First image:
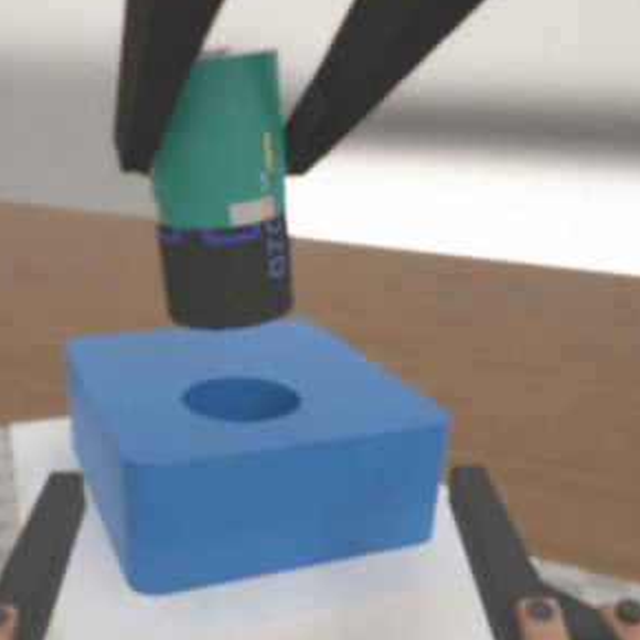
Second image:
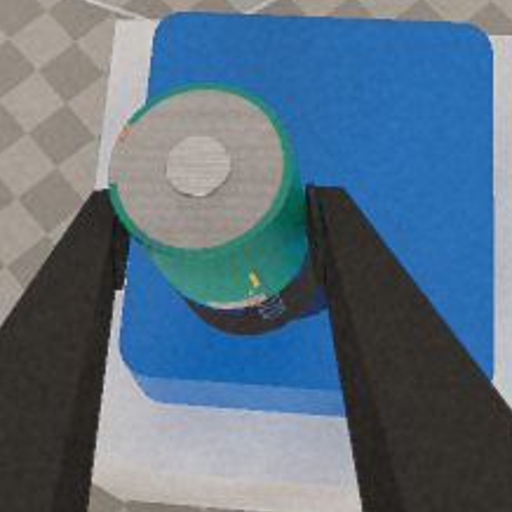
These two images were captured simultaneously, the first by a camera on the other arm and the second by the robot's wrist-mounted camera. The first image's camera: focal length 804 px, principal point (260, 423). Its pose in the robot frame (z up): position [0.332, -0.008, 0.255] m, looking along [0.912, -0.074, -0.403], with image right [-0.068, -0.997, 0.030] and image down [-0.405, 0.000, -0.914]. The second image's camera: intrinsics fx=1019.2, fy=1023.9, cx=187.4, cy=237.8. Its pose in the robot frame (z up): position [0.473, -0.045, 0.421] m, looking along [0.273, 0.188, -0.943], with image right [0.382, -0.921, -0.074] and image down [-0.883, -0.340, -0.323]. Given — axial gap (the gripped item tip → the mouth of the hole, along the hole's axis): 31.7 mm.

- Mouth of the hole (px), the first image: (241, 398)
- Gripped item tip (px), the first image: (230, 308)
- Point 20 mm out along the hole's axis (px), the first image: (242, 333)
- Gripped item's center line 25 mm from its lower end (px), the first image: (221, 212)
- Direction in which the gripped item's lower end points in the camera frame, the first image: [0.08, 0.88, 0.46]
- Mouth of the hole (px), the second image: (287, 254)
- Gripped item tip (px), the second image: (248, 265)
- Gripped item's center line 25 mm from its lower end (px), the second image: (231, 231)
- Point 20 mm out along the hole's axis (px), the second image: (288, 229)
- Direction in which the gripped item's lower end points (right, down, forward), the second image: [0.20, 0.30, 0.93]
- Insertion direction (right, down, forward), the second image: [0.07, 0.32, 0.94]
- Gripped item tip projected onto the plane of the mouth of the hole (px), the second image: (250, 302)
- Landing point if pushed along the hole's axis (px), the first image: (229, 419)
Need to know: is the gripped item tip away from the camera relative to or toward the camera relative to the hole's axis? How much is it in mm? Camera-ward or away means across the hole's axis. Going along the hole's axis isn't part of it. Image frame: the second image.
Toward, 13.0 mm
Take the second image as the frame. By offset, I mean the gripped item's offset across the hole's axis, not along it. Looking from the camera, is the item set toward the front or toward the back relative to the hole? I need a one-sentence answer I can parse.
It is set toward the front.
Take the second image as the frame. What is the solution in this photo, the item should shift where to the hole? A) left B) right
B
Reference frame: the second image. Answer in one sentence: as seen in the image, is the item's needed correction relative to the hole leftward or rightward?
Its needed correction is rightward.
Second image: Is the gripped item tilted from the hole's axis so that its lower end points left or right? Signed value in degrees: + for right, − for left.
7
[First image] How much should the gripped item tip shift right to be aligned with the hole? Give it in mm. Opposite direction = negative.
3.4
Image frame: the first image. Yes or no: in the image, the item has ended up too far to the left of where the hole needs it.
Yes
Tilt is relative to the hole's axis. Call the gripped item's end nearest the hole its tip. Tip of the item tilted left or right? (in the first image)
Right
